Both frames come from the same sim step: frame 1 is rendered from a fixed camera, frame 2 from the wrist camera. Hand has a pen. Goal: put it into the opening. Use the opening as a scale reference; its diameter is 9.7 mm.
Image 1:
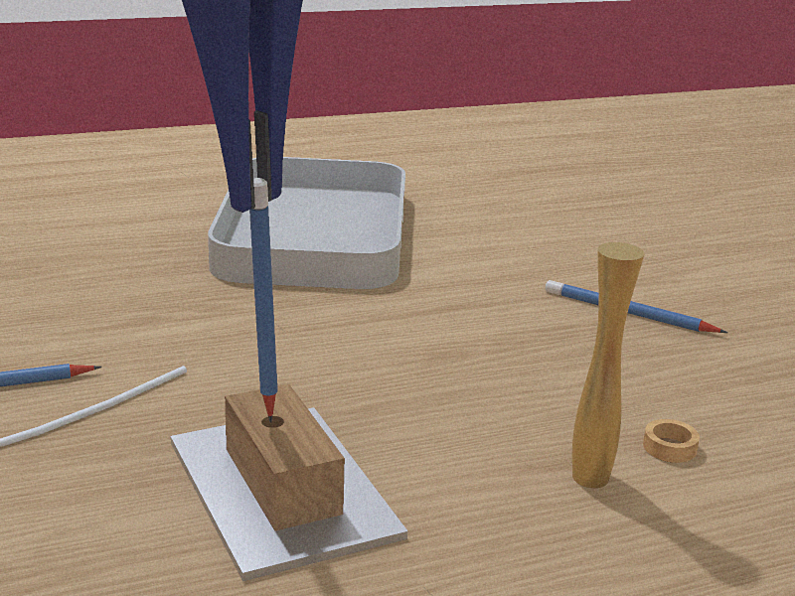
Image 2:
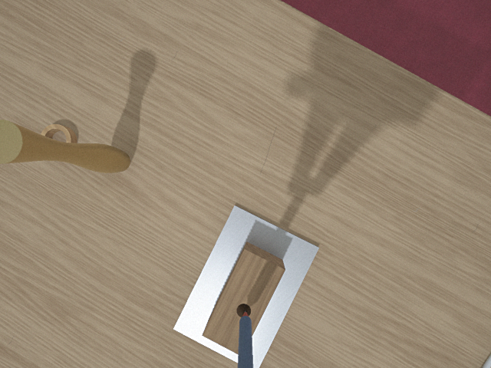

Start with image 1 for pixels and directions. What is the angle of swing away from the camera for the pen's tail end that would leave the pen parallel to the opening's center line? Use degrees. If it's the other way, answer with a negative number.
2
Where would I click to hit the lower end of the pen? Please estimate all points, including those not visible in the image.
[270, 422]
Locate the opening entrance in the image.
[272, 421]
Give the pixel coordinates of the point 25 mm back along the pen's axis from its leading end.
[268, 372]
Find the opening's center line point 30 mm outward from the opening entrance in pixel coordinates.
[272, 360]
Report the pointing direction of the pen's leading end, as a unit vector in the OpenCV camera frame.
[-0.01, 0.89, 0.46]
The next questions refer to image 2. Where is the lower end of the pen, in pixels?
[245, 311]
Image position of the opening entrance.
[243, 310]
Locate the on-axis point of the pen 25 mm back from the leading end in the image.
[245, 328]
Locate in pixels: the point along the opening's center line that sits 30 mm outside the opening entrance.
[240, 332]
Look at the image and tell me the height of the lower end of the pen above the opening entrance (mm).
0.2
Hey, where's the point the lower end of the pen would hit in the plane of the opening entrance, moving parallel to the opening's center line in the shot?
[245, 311]
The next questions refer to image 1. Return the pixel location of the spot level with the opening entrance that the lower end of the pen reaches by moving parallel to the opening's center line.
[270, 422]
